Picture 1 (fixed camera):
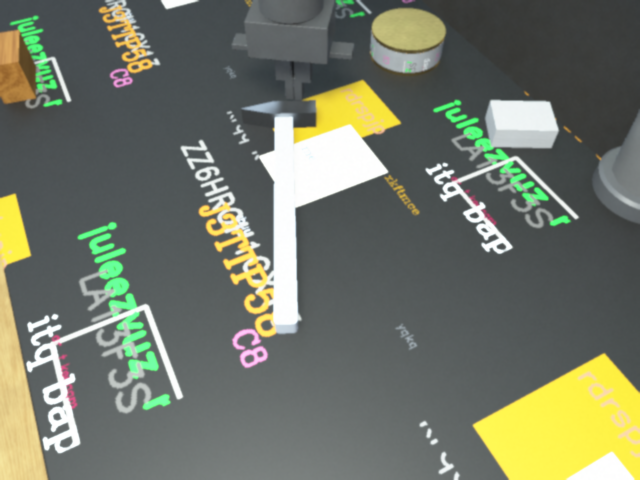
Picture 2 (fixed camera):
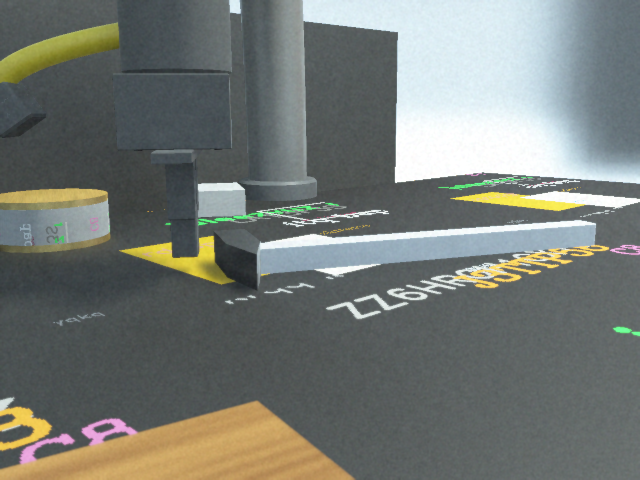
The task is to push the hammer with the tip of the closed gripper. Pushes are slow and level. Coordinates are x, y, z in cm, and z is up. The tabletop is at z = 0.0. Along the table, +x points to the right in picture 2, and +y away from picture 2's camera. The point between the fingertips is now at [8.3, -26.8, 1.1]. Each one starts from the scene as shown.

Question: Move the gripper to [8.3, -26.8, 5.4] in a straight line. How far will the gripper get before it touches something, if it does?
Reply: All the way

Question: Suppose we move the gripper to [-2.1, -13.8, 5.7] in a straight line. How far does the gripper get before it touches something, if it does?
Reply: All the way

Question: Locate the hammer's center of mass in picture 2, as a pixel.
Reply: [275, 253]
